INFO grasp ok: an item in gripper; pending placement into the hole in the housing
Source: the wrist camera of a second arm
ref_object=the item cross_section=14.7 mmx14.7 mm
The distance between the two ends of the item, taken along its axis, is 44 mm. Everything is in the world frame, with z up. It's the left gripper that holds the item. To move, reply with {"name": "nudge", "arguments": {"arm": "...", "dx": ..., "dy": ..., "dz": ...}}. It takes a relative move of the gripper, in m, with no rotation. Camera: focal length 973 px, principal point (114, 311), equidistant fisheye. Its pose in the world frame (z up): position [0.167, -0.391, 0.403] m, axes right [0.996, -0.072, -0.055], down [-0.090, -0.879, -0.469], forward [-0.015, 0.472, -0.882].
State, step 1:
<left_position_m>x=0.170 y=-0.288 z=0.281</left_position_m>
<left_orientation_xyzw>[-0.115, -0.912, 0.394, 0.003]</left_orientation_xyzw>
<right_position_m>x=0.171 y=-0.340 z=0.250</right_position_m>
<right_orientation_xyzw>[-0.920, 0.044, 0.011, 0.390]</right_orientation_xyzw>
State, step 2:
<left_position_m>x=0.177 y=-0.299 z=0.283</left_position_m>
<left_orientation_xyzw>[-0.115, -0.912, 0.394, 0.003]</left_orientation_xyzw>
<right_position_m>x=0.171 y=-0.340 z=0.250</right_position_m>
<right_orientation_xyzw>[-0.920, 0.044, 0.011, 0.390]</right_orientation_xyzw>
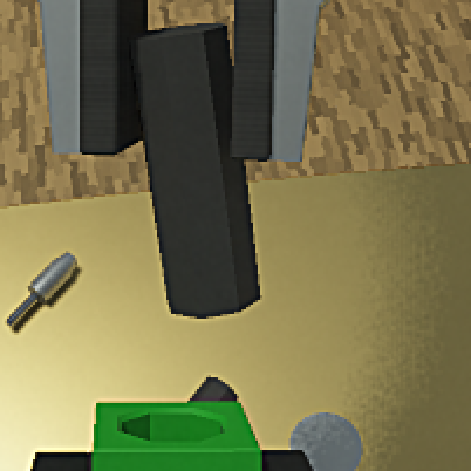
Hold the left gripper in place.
{"name": "nudge", "arguments": {"arm": "left", "dx": 0.000, "dy": 0.000, "dz": 0.000}}
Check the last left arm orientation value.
[-0.115, -0.912, 0.394, 0.003]
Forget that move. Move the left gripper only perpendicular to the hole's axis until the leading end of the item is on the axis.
{"name": "nudge", "arguments": {"arm": "left", "dx": -0.007, "dy": -0.005, "dz": 0.008}}
